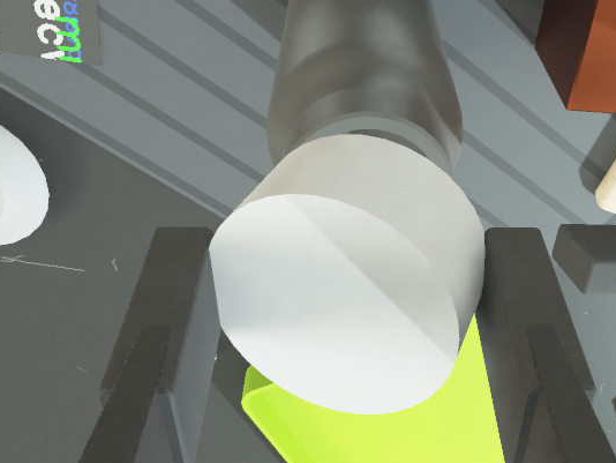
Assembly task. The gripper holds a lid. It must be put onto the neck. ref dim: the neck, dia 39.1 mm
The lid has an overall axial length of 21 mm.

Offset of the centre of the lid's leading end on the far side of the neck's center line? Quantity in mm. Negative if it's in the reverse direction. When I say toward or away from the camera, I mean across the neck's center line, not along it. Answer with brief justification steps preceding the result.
Leading end at (370, 246), neck at (367, 196)
Gap along the axis ≈ 31.1 mm
Pushed straight on, it lands at (367, 163)
Its miss has a component of 32.4 px closer to the camera
Scale that way ≈ 4.06 px/mm
Offset = 32.4 / 4.06 = 8.0 mm
Final answer: -8.0
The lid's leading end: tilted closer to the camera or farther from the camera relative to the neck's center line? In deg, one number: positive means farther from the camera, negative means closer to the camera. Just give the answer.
1
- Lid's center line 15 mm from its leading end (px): (340, 294)
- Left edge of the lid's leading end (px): (261, 227)
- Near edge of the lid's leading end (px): (367, 134)
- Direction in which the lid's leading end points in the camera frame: [0.33, -0.60, 0.73]
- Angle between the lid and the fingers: 21°
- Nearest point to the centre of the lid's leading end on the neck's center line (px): (370, 281)
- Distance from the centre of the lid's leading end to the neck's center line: 8.0 mm
